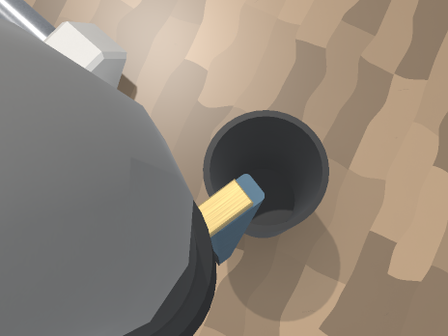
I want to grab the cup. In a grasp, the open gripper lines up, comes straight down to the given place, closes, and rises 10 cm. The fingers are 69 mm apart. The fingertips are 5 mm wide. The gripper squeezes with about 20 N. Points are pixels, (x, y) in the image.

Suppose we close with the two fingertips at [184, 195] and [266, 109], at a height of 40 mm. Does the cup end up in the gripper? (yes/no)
no
